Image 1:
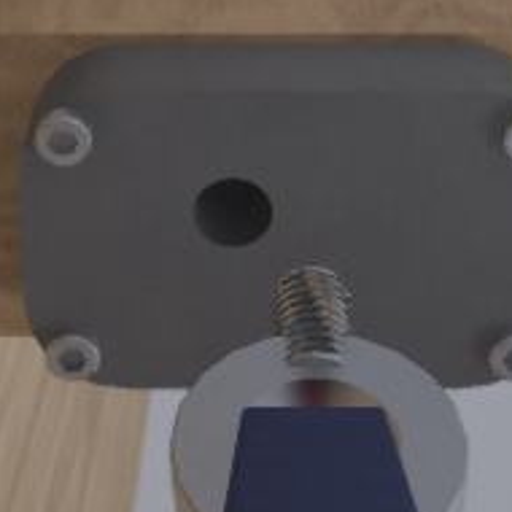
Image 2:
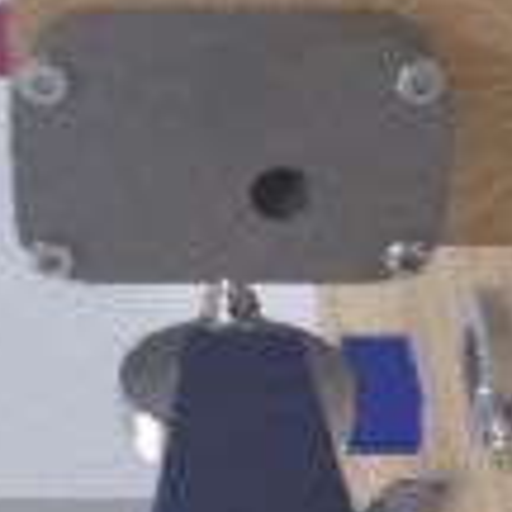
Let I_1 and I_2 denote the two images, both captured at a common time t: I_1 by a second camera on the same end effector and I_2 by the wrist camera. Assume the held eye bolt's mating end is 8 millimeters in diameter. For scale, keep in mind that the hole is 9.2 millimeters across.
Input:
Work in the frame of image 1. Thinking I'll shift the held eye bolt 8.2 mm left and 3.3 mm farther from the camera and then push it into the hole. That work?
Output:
Not yet. Tilt the held eye bolt's back end 9.7° closer to the camera, pivoting on its tip. Then make that move, and slide it straight in.
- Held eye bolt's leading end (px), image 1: (310, 293)
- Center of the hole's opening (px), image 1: (232, 213)
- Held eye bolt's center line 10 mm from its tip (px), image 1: (314, 366)
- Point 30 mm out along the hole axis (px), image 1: (231, 376)
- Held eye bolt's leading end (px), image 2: (229, 305)
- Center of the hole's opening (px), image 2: (281, 194)
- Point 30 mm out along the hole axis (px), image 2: (297, 326)
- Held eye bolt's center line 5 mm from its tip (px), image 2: (231, 323)
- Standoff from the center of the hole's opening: 21.1 mm
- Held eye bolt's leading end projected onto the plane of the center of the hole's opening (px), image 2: (225, 214)
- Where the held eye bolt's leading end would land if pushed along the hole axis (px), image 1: (303, 186)
